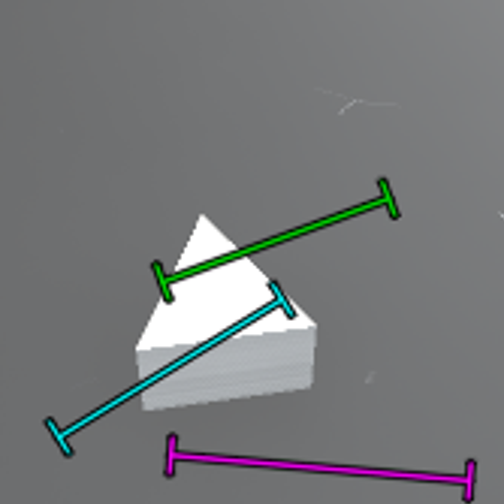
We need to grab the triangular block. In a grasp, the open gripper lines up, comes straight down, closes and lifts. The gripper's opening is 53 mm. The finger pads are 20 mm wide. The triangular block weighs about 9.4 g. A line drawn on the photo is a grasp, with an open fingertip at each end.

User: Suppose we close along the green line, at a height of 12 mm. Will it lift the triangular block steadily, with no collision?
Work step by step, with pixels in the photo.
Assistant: Open fingertips: (162, 282) and (388, 198)
Way in: a finger hits the triangular block at (171, 293).
Answer: No
